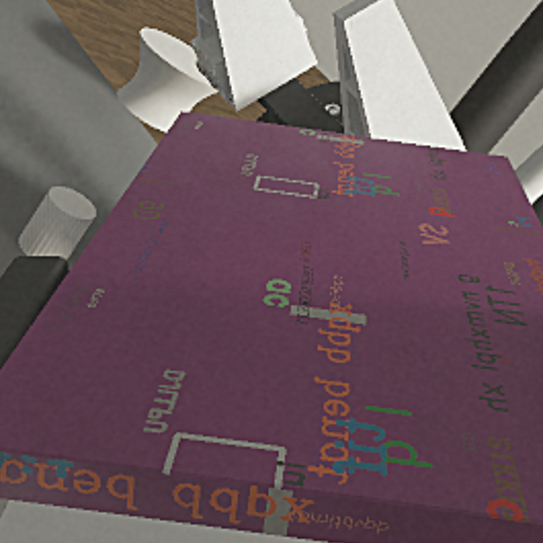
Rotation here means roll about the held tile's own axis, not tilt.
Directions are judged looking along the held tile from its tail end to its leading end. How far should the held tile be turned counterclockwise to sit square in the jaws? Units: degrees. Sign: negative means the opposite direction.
8
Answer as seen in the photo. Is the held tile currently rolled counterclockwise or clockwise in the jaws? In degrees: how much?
Clockwise, 8°
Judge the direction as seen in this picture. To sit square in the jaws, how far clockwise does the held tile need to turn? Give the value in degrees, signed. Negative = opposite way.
-8
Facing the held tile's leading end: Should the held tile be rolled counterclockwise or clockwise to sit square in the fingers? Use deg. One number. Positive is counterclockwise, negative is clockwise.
-8
